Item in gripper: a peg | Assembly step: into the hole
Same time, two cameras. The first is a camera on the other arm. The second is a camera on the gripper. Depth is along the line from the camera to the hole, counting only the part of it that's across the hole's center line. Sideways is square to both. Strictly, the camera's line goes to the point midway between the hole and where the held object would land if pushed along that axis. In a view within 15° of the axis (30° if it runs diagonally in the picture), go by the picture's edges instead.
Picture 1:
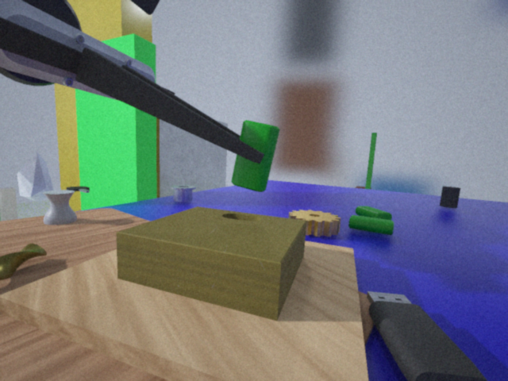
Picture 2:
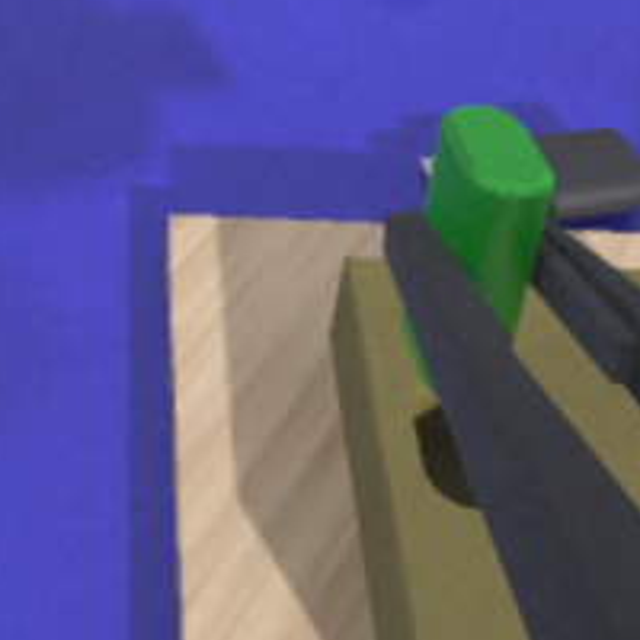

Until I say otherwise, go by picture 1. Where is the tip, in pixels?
(247, 187)
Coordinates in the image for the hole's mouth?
(241, 217)
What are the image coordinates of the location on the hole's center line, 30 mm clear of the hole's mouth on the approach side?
(243, 159)
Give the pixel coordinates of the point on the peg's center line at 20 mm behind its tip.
(256, 150)
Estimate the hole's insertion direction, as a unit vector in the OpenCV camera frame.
[-0.05, 0.99, 0.15]
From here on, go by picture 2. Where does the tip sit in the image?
(448, 358)
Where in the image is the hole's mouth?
(461, 438)
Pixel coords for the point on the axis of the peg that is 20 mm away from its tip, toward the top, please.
(476, 234)
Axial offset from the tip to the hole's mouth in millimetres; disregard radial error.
15.3 mm
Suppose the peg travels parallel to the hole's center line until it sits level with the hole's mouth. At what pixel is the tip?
(427, 428)
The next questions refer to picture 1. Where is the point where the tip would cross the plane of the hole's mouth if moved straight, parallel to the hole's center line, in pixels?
(246, 215)
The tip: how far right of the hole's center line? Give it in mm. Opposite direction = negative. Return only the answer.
2.8
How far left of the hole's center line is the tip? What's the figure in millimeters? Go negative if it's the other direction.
-2.8
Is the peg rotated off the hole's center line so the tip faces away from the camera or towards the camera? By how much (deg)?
4.8° away
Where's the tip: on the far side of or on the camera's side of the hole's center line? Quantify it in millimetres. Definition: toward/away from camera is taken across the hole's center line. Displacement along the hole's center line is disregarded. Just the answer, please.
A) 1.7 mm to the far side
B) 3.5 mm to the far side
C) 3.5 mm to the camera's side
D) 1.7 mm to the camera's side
B
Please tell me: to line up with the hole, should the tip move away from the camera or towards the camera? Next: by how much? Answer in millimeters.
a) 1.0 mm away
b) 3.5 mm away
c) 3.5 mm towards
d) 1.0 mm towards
c
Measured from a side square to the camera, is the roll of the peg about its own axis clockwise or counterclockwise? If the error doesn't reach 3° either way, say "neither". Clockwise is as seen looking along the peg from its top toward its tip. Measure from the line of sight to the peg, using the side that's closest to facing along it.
Clockwise
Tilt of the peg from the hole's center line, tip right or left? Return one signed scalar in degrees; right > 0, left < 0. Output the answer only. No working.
-9.2
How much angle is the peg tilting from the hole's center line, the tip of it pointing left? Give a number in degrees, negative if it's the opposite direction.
9.2
